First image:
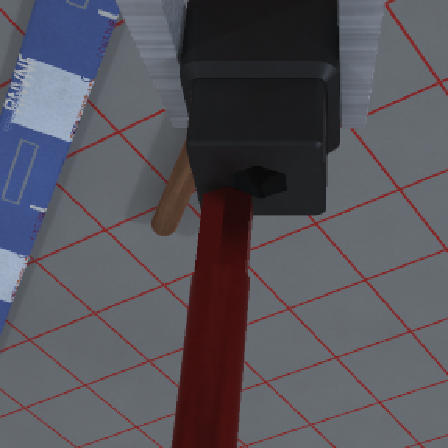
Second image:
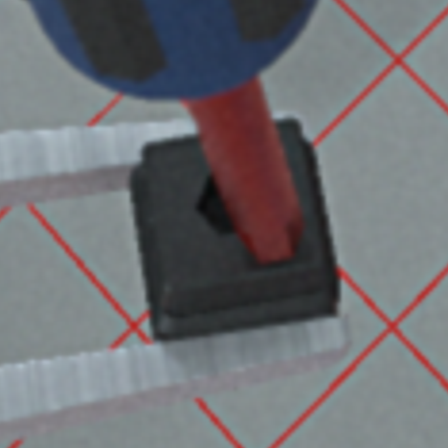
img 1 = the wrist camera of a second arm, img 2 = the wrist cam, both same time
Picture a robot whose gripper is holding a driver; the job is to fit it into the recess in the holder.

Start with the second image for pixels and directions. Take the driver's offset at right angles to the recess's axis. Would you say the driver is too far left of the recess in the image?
No

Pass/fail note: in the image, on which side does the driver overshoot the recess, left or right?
Right

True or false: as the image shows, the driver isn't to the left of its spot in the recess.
True

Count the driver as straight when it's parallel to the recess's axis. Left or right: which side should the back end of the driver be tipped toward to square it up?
Right

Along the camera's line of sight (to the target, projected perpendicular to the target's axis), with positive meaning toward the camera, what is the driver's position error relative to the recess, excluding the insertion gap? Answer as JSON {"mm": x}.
{"mm": 3}
